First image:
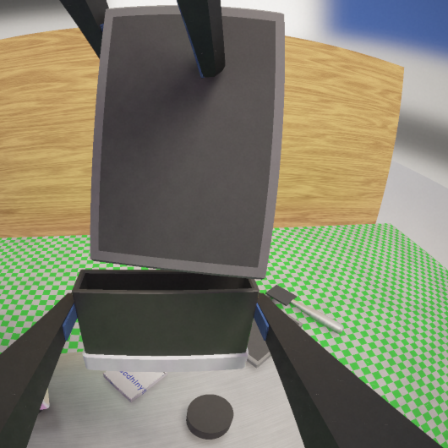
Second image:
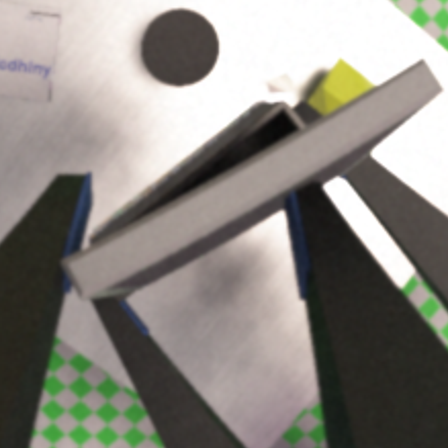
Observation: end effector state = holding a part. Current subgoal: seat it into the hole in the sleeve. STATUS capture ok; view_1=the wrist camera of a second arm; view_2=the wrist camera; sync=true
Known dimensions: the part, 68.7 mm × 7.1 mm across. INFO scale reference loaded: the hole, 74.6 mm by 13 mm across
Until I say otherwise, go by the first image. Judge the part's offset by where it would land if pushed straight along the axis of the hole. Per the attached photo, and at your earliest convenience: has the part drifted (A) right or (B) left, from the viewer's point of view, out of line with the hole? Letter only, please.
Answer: A

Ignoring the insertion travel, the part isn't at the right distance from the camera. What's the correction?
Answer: Move it farther from the camera.

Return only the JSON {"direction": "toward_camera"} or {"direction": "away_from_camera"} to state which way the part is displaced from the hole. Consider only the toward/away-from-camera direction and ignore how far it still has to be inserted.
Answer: {"direction": "toward_camera"}

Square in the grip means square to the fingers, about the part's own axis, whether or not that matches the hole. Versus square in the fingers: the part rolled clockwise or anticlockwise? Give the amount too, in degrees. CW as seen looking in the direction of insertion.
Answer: 31° anticlockwise

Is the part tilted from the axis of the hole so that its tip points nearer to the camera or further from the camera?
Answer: nearer

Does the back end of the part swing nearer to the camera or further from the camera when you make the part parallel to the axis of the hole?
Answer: nearer

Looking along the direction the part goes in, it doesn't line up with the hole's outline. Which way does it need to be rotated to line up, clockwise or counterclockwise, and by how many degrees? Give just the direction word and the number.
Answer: counterclockwise 10

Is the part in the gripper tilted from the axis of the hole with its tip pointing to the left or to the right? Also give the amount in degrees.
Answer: 3° left

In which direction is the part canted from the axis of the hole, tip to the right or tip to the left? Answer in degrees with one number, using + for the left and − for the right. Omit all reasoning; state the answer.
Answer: 3
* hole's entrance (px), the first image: (165,280)
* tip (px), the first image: (176,269)
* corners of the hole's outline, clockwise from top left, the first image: (85,271), (245,271), (252,287), (78,288)
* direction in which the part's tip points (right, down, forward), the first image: [-0.07, 0.97, 0.21]
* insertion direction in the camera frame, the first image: [0.00, 0.91, 0.42]
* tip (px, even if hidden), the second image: (236,223)
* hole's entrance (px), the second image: (202,202)
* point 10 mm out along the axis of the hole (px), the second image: (204,206)
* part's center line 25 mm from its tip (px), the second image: (240,216)
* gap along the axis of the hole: 12.0 mm
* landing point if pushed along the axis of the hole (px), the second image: (231,218)
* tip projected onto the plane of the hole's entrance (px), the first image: (175,293)

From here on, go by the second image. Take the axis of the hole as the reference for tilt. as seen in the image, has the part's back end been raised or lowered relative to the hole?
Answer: it's been raised.

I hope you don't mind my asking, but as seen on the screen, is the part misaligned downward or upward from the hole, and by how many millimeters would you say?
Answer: Downward, 5.1 mm

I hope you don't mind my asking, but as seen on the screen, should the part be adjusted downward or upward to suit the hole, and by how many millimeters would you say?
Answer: Upward, 5.1 mm
